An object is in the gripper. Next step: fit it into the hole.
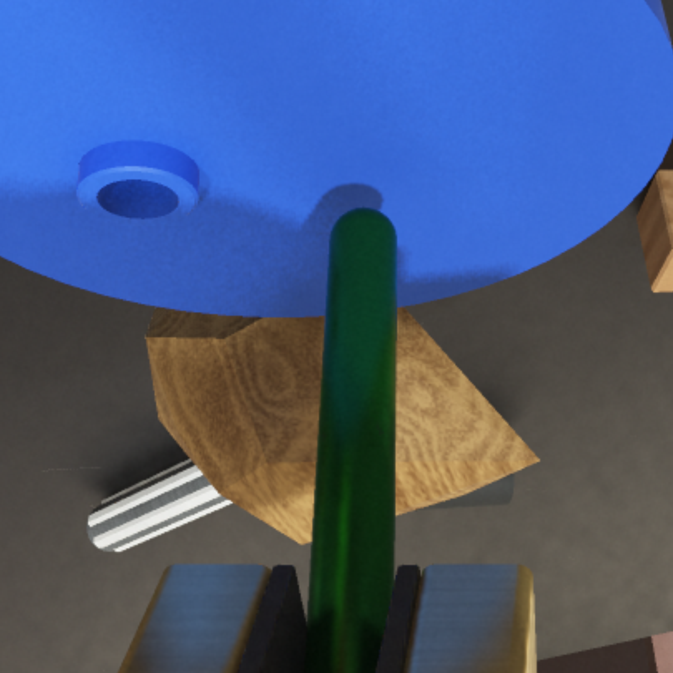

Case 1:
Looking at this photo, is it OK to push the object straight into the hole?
No. Swing the object's tail end 5° right and 7° away from the camera, pivoting on its tip. Shift the object 26.3 mm left and 1.0 mm toward the camera. Then slide it straight in.
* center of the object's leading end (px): (364, 214)
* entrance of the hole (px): (138, 199)
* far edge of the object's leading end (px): (363, 223)
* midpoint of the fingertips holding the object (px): (360, 643)
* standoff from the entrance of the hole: 1.3 mm
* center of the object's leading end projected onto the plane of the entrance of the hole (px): (364, 205)
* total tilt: 9°
